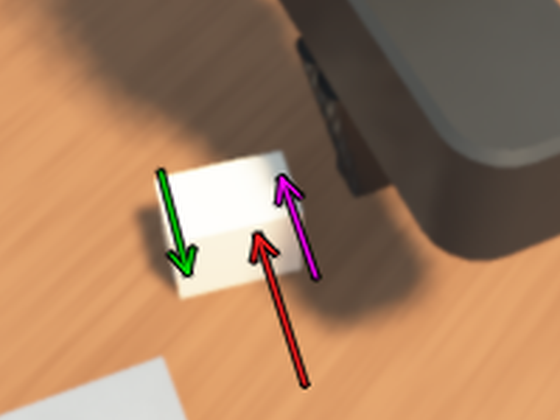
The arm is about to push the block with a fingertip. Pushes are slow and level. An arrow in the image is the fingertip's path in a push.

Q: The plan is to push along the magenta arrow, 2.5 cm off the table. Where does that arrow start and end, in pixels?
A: From (316, 277) to (281, 178)

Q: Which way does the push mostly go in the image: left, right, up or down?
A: up

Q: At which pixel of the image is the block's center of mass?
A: (230, 225)

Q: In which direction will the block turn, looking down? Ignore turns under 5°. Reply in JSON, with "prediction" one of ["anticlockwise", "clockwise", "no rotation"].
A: {"prediction": "anticlockwise"}
